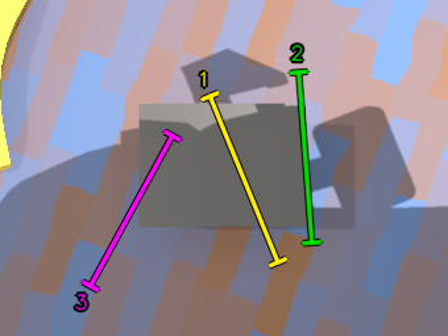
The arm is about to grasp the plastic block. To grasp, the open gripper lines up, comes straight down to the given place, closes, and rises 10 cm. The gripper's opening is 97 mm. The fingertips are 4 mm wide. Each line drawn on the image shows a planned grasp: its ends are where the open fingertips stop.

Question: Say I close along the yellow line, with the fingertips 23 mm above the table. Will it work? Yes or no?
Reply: Yes
